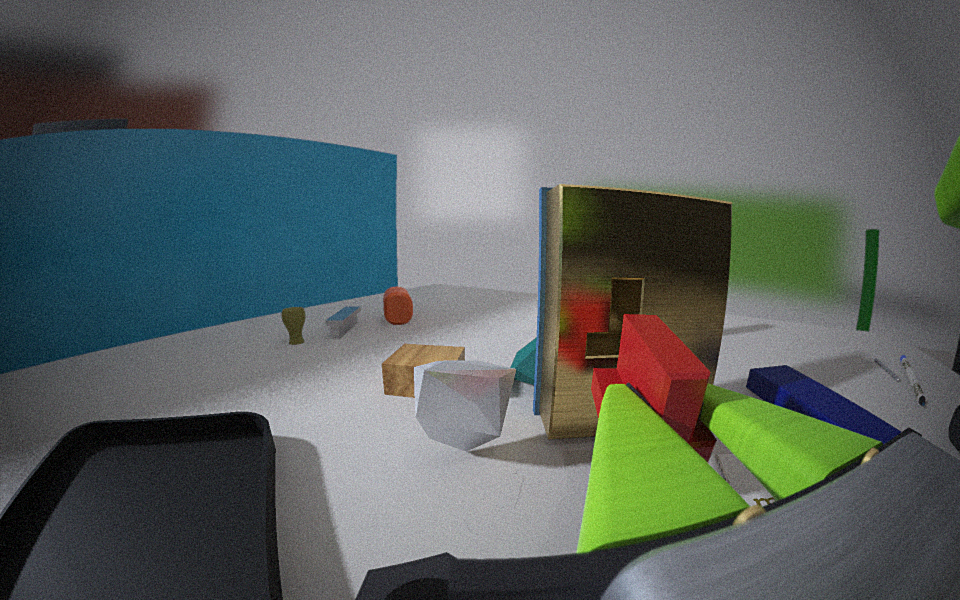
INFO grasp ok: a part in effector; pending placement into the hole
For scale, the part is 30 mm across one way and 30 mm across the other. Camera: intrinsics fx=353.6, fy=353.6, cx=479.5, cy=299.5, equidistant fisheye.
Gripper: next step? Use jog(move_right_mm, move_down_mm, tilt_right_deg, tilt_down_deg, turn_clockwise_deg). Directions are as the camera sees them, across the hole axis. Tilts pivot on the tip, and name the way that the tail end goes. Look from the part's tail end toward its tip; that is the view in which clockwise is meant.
jog(0.0, -10.4, 9, -5, 0)

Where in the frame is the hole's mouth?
(625, 318)

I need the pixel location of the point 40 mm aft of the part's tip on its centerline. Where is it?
(667, 411)

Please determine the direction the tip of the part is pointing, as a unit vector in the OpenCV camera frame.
[0.15, -0.27, 0.95]

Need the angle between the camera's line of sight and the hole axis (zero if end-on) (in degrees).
27°

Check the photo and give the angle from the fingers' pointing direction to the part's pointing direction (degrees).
10°

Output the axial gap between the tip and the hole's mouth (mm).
10.6 mm

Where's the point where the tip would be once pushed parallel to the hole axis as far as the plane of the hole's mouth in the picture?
(623, 343)

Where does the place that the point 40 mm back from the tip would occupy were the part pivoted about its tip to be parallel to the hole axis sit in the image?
(689, 397)
